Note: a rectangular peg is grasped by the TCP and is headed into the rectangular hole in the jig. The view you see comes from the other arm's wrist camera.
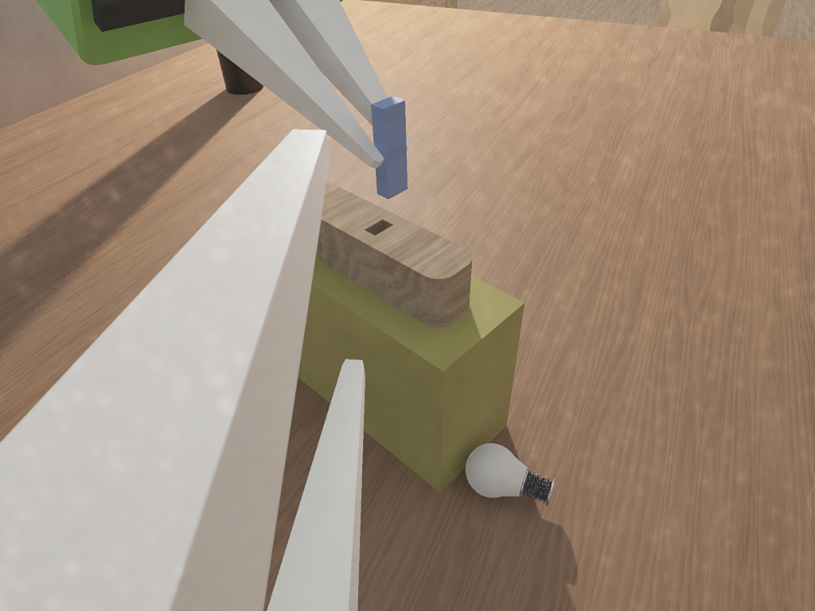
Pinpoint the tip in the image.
(392, 191)
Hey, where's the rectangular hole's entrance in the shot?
(378, 227)
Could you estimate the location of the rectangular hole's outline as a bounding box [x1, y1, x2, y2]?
[363, 219, 393, 235]
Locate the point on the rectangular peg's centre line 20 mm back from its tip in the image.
(390, 146)
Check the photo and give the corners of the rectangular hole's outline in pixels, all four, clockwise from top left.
(363, 229), (382, 219), (393, 224), (375, 235)
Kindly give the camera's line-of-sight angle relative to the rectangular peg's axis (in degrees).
61
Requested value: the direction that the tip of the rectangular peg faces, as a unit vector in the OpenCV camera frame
[0.03, 0.76, 0.65]
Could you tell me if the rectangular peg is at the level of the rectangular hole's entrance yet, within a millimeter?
No
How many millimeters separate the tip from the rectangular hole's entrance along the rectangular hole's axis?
22.2 mm
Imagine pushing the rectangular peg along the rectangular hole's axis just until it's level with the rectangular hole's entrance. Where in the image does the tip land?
(394, 235)
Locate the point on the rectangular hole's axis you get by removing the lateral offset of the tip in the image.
(375, 183)
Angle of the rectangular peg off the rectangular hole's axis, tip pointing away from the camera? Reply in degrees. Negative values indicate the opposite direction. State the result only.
0
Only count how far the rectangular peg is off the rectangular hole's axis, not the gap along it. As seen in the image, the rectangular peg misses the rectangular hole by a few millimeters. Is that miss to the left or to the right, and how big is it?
To the right, 6.9 mm
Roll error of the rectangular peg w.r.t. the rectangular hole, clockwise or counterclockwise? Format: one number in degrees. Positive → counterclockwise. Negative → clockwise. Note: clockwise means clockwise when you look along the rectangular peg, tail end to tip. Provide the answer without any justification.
0
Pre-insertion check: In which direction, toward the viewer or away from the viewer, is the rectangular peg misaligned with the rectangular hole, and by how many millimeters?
Toward the viewer, 7.7 mm
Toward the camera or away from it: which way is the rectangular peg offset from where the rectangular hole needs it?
Toward
